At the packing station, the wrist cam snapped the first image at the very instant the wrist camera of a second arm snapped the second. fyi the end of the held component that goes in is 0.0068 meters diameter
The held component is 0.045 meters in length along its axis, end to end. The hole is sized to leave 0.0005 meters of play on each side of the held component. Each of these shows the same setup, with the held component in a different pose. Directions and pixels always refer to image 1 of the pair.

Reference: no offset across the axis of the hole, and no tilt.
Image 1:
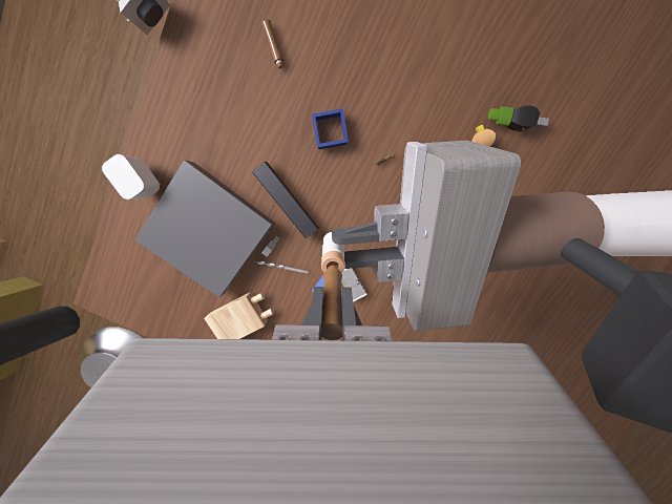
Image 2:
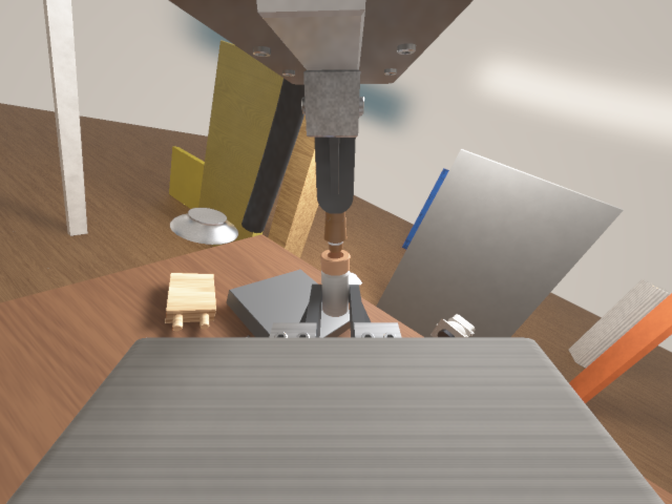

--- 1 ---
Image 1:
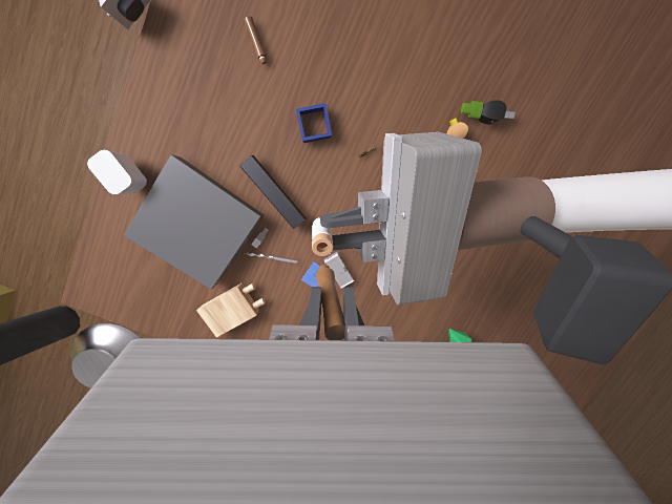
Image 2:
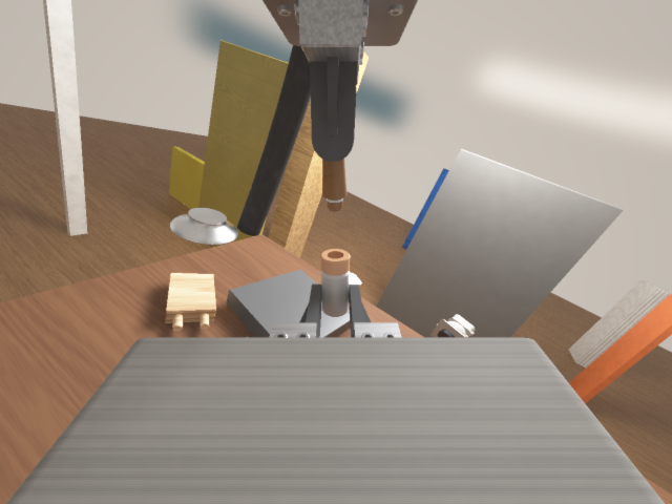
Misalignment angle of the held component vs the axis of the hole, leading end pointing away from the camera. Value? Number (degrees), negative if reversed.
-2
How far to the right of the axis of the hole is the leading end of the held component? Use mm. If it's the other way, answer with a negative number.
+0.3
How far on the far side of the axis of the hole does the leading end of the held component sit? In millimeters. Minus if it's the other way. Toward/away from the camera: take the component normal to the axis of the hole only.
+0.1
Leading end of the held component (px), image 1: (323,268)
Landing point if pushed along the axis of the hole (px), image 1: (323,247)

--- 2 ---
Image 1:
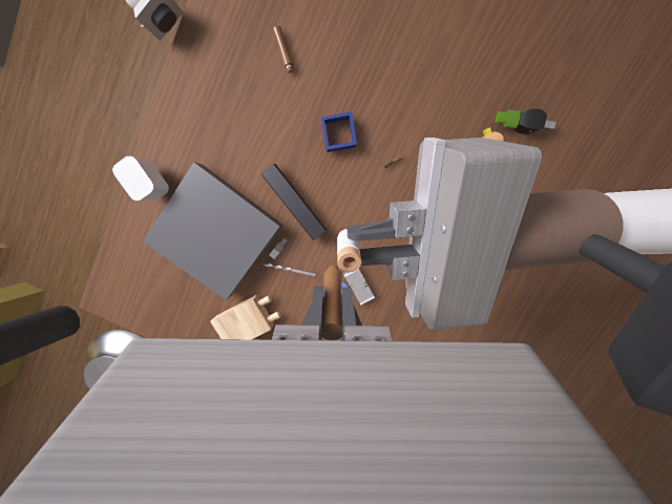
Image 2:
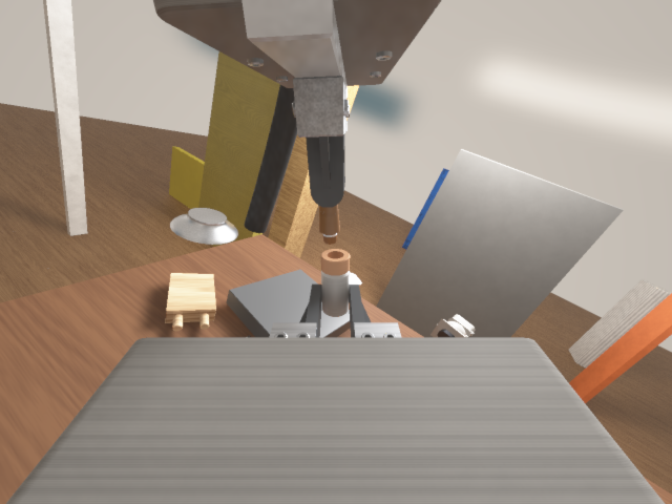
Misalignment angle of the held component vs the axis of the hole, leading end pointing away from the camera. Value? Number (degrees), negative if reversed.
-2
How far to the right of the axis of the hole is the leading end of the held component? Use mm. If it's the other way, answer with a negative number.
-9.5
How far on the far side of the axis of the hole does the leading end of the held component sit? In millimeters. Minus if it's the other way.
+2.6
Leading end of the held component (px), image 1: (333,269)
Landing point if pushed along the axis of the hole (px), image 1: (333,267)

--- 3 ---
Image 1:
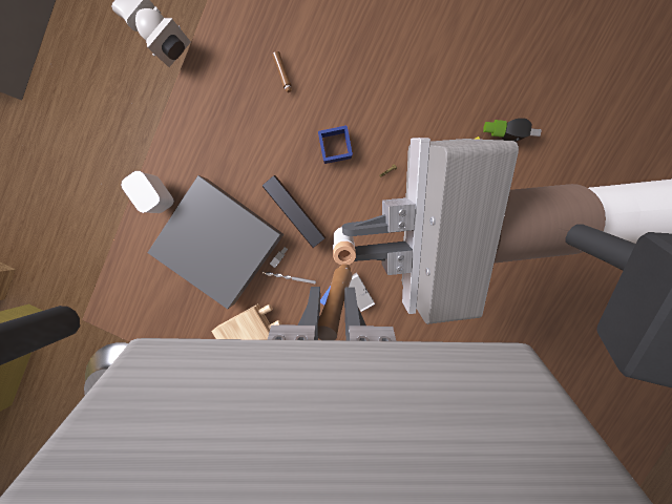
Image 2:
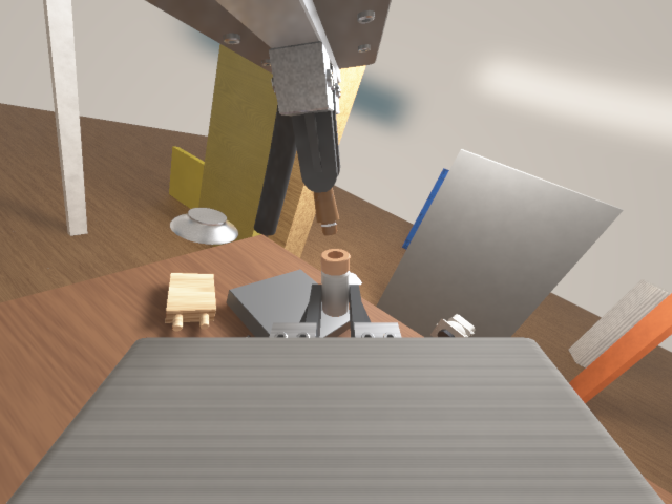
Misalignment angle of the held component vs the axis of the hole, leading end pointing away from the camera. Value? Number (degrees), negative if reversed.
-9
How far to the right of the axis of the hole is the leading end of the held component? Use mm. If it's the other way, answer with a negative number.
-0.2
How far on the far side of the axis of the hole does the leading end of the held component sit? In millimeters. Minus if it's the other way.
+2.3
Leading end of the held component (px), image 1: (345,267)
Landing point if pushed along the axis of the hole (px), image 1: (344,259)
